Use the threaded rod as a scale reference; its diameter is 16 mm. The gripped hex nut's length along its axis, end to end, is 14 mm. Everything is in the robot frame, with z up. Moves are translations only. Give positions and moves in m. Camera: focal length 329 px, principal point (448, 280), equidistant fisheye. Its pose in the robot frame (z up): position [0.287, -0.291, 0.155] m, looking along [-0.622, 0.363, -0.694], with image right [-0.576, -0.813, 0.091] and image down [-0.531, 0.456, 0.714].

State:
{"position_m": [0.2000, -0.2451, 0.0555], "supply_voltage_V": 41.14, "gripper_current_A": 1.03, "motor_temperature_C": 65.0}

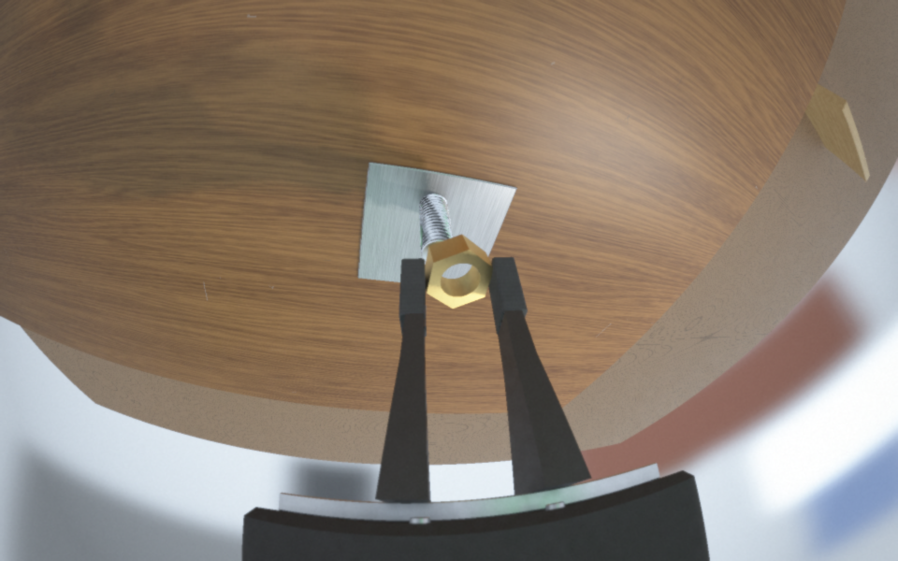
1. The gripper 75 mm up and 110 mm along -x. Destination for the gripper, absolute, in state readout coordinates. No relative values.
[0.0900, -0.2451, 0.1305]

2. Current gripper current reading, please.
1.03 A
